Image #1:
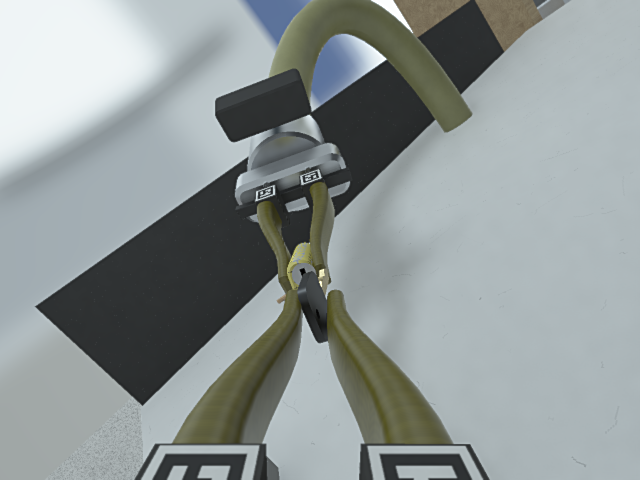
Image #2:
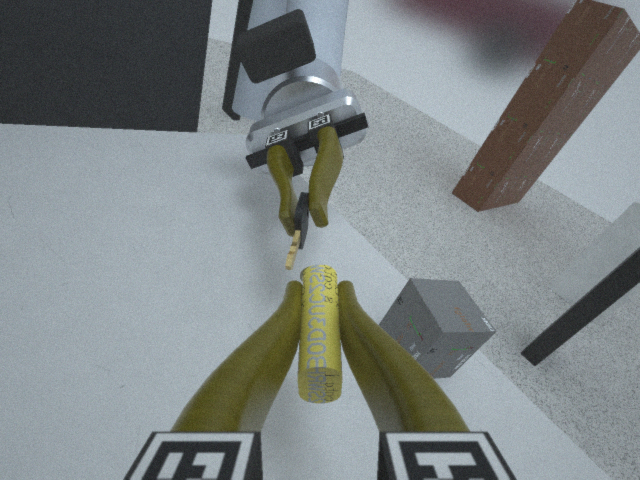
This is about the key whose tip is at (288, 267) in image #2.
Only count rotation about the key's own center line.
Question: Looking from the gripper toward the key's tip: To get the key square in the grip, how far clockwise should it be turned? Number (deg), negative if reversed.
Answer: 22
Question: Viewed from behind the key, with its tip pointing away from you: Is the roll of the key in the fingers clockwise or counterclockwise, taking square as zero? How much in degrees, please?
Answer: Counterclockwise, 22 deg
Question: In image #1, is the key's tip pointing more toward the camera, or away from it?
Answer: Away
